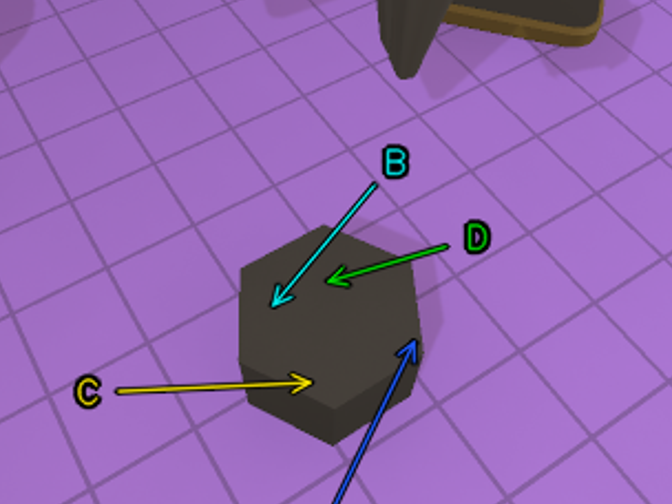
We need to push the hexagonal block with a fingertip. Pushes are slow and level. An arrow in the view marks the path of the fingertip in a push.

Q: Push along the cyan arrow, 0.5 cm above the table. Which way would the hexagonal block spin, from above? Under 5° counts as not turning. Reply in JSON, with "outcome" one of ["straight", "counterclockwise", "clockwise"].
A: {"outcome": "counterclockwise"}
